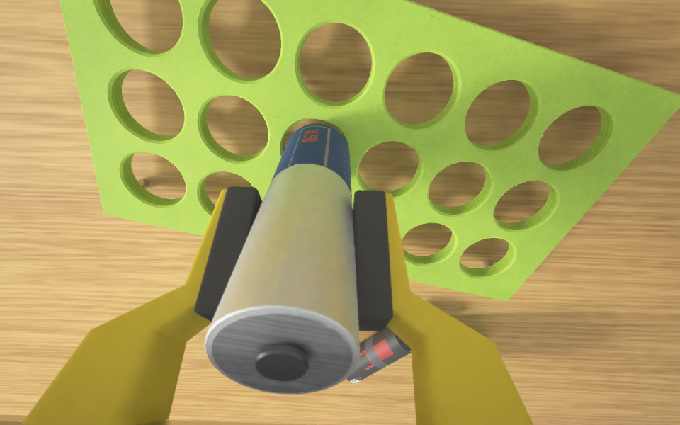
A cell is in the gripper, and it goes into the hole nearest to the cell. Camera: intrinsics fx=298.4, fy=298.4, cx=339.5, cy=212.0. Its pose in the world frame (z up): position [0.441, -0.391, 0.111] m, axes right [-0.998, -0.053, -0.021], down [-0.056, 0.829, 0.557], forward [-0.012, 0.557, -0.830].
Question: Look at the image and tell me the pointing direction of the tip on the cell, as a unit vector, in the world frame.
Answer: [0.01, 0.00, -1.00]
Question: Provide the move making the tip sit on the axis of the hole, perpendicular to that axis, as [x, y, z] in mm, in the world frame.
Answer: [1.1, -0.7, 0.0]
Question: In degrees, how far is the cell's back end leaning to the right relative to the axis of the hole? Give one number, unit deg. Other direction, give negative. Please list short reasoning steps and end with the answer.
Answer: Tip at [317, 154]
50 mm back along its center line: [300, 258]
If it were straight, that would be at [296, 258]
The difference has a component of 3.7 px to the right
At about 5.25 px/mm, that's 3.7 / 5.25 = 0.7 mm
Its back end leans asin(0.7 / 50) = 1° that way, so its tip points to the left
=> +1
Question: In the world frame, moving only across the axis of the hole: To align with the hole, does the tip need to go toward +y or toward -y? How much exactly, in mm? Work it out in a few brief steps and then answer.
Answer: Move to the right ≈ -1.2 mm, along [-0.98, 0.19, 0.00]
Move away from the viewer ≈ -0.5 mm, along [0.19, 0.98, 0.00]
y: -1.2 × 0.19 + -0.5 × 0.98 = -0.7 mm
=> -y, 0.7 mm
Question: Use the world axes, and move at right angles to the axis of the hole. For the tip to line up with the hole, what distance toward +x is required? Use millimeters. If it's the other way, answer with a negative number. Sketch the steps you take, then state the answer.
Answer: Move to the right ≈ -1.2 mm, along [-0.98, 0.19, 0.00]
Move away from the viewer ≈ -0.5 mm, along [0.19, 0.98, 0.00]
x: -1.2 × -0.98 + -0.5 × 0.19 = 1.1 mm
=> +1.1
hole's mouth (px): [314, 152]
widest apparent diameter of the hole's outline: 66 px
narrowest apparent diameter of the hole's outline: 60 px
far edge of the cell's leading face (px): [311, 181]
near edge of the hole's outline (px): [321, 120]
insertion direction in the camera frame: [0.02, -0.56, 0.83]
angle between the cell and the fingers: 25°
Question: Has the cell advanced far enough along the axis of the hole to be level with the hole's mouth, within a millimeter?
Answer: yes
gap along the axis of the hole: 0.3 mm
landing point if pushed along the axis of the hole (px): [318, 154]
